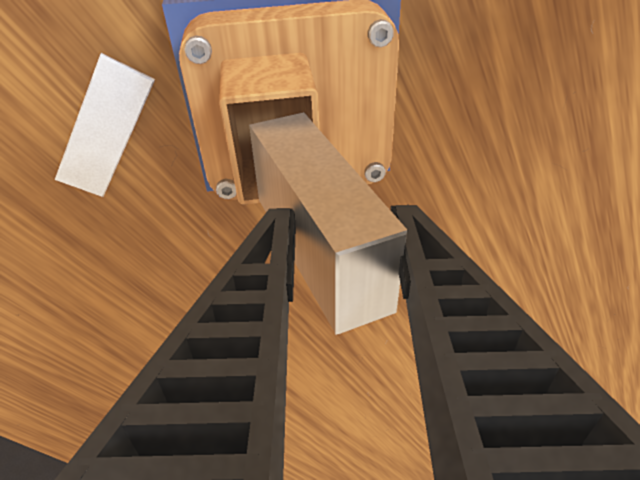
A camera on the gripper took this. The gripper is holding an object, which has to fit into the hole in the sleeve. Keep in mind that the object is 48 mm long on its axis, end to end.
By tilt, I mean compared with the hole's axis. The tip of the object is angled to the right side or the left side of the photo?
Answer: It is angled to the left side.
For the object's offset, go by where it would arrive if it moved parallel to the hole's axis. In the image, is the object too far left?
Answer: No
